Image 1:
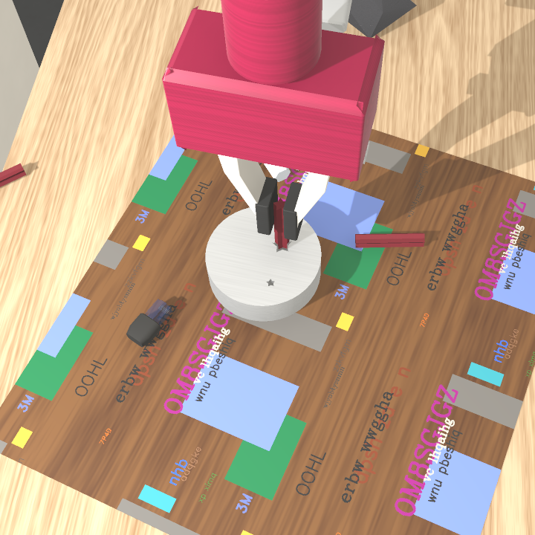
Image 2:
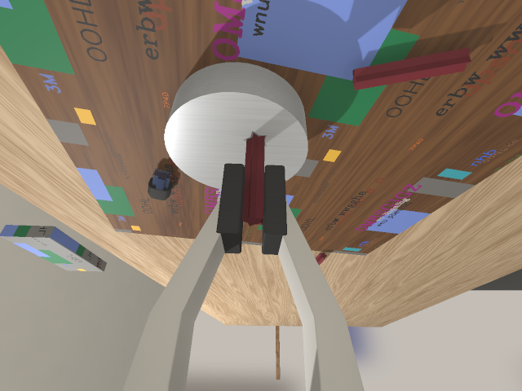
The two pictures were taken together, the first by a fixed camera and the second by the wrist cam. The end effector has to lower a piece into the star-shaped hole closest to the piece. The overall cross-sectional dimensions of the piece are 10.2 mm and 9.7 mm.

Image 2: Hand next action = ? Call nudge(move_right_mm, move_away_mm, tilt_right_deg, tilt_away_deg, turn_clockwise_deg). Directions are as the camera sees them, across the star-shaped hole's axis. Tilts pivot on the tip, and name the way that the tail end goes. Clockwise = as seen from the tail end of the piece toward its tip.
nudge(0.0, 0.5, 0, 0, 0)
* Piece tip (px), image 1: (282, 243)
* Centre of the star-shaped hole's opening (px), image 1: (282, 244)
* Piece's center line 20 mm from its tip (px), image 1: (281, 228)
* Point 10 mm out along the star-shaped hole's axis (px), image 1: (281, 236)
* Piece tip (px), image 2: (256, 140)
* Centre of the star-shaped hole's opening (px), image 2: (256, 140)
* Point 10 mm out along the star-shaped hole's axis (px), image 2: (255, 154)
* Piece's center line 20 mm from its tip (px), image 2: (255, 169)
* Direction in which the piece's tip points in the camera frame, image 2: [0.02, -0.84, 0.54]
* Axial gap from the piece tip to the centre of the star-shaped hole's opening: 0.2 mm
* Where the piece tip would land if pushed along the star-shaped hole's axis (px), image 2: (256, 139)
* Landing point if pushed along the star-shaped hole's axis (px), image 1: (282, 243)
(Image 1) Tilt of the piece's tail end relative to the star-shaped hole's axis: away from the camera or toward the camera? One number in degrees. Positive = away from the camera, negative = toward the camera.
0
